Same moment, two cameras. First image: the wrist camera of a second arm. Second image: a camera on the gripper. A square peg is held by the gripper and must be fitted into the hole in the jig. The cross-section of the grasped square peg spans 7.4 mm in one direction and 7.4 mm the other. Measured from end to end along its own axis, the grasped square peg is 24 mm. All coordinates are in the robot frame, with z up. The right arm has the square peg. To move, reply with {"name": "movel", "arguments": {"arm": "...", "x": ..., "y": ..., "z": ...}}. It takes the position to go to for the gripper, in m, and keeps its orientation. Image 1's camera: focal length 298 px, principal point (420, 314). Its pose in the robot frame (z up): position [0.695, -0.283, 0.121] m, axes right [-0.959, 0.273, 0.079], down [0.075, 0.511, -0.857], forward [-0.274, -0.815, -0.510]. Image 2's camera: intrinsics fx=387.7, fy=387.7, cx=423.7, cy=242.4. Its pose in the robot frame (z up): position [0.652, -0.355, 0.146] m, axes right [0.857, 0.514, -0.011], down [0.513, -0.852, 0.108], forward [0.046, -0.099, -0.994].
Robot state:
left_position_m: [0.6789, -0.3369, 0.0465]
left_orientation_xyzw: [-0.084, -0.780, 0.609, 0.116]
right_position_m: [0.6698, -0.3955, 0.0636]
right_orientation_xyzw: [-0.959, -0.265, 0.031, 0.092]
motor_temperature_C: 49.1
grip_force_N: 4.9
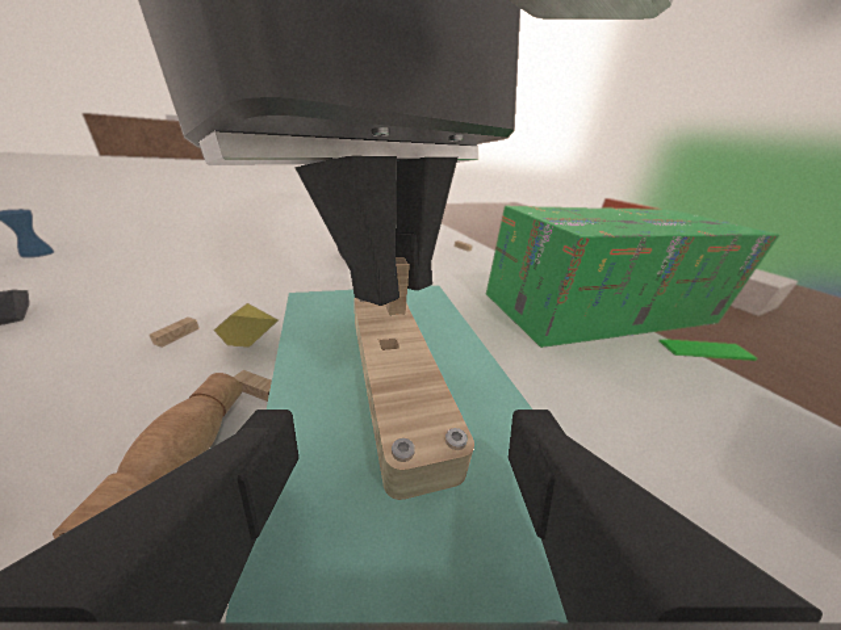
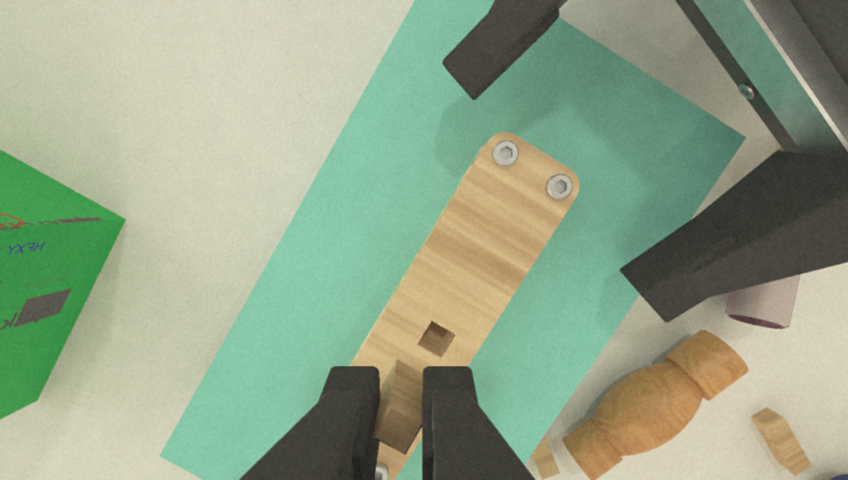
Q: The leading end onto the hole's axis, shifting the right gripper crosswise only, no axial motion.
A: {"name": "movel", "arguments": {"arm": "right", "x": 0.6742, "y": -0.3860, "z": 0.0636}}
